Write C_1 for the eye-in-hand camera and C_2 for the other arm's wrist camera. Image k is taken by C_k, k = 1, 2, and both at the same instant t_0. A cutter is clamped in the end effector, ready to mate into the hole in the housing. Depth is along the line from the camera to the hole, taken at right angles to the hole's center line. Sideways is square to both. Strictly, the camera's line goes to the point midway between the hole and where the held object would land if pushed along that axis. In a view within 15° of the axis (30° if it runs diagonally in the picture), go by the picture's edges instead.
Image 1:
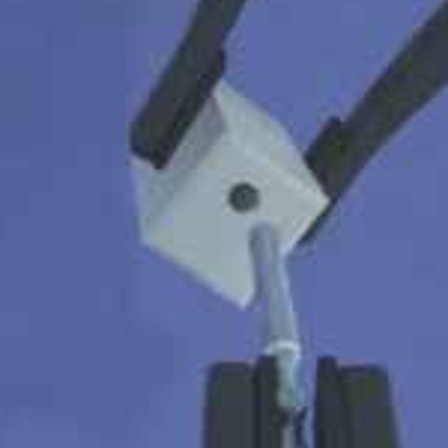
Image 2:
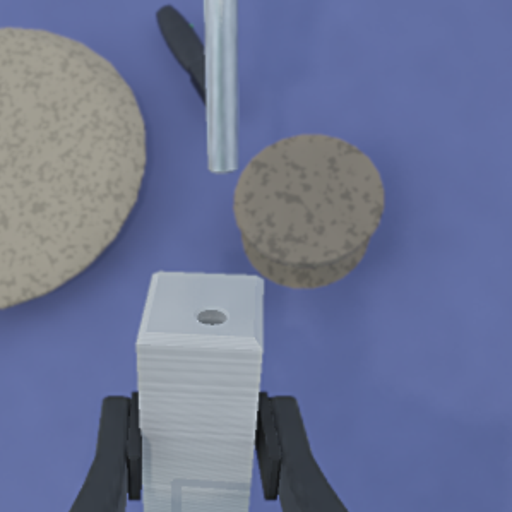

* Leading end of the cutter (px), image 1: (263, 235)
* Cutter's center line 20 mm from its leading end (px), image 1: (276, 318)

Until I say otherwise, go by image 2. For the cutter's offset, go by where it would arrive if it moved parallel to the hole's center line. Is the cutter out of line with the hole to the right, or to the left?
right

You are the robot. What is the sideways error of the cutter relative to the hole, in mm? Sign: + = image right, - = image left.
+0.9 mm

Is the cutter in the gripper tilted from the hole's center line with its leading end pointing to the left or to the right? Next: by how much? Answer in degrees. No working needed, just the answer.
3.2 degrees right

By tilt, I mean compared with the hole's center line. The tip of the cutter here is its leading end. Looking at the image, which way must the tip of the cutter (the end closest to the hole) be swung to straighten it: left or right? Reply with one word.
left
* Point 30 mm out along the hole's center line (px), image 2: (219, 100)
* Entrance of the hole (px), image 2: (211, 315)
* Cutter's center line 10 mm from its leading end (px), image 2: (222, 83)
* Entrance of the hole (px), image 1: (243, 198)
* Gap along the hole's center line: 22.0 mm

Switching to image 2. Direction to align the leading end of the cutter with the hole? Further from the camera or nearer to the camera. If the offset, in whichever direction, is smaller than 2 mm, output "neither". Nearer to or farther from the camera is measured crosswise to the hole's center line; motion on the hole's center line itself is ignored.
neither

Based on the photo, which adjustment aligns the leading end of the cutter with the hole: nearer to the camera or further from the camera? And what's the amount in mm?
1.3 mm further
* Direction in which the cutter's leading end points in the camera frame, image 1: [-0.04, -0.57, 0.82]

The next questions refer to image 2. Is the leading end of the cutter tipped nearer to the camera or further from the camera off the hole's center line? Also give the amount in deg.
9.5 degrees nearer

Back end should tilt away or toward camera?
toward
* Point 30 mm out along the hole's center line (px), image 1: (271, 268)
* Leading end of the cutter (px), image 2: (223, 171)
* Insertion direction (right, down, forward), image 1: [-0.09, -0.42, 0.90]
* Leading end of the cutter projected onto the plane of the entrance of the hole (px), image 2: (217, 319)
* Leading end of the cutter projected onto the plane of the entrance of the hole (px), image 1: (243, 187)
